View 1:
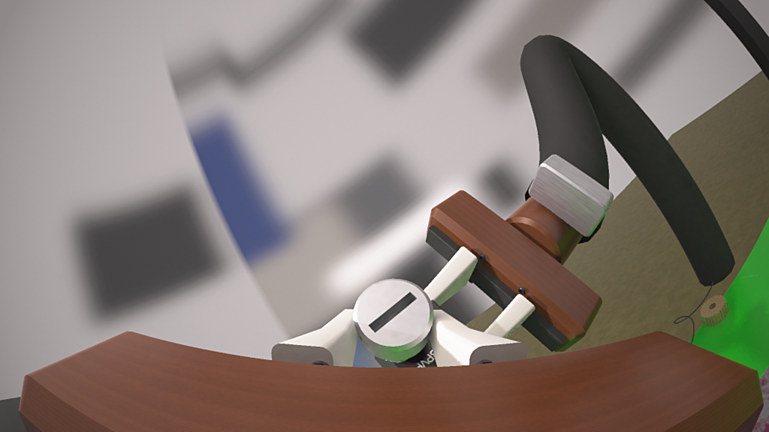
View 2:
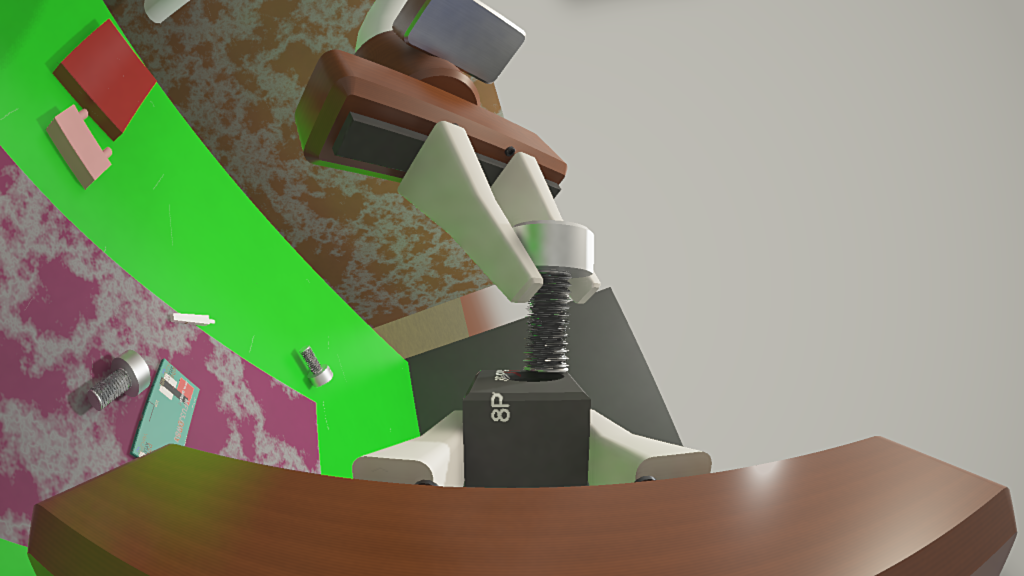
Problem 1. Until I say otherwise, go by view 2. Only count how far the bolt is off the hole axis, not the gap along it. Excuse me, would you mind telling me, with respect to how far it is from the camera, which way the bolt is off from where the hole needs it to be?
Too far from the camera

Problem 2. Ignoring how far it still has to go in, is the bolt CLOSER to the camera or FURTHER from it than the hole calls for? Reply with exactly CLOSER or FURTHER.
FURTHER

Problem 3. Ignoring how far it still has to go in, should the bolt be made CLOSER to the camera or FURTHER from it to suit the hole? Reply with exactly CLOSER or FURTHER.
CLOSER

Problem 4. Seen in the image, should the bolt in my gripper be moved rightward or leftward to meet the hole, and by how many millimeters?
Leftward, 4.1 mm

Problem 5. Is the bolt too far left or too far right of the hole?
right

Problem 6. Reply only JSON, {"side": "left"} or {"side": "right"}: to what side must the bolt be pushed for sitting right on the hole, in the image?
{"side": "left"}

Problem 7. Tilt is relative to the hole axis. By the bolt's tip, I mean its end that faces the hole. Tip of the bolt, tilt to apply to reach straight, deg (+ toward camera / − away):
-4°

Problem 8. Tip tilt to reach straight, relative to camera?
4° away from the camera.

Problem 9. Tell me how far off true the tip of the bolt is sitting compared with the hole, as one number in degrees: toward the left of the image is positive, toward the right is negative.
2°
